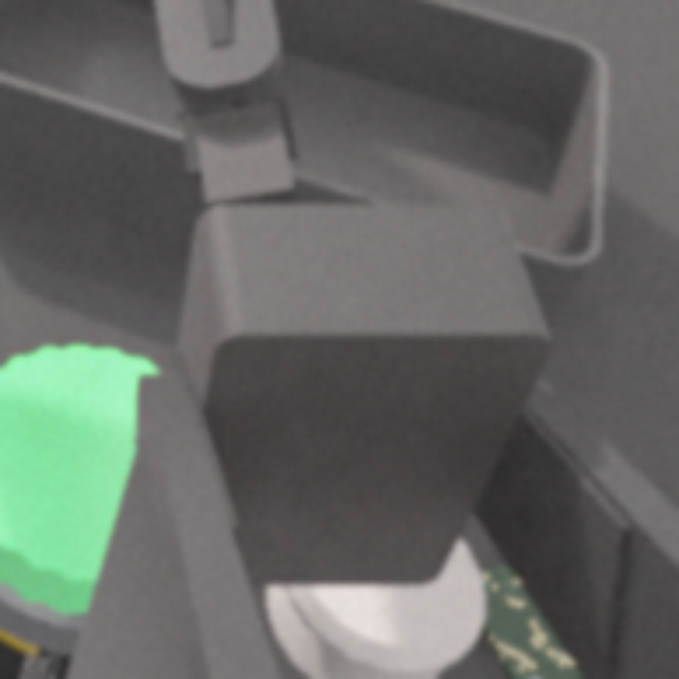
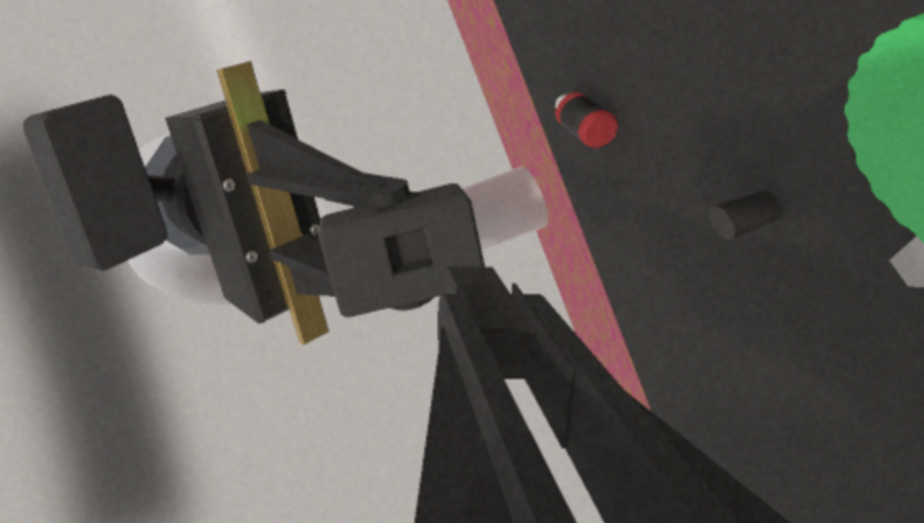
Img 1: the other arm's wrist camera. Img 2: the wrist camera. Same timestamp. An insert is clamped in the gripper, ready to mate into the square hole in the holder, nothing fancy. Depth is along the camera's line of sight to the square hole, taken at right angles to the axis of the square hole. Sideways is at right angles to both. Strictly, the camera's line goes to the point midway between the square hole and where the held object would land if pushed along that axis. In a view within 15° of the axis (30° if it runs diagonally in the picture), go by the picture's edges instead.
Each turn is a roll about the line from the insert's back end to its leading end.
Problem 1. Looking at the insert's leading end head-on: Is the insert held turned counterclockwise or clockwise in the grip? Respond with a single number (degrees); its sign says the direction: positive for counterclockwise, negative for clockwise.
0
